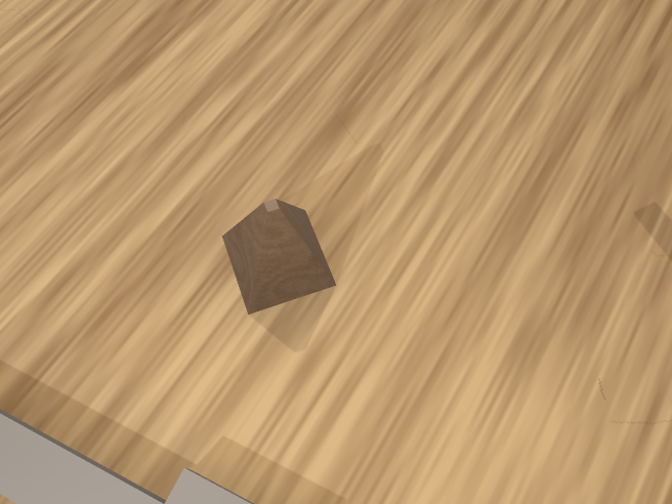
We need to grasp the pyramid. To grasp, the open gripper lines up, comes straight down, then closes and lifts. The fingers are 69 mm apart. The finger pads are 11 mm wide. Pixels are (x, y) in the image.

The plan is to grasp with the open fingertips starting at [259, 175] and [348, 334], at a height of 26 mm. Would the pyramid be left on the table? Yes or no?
No
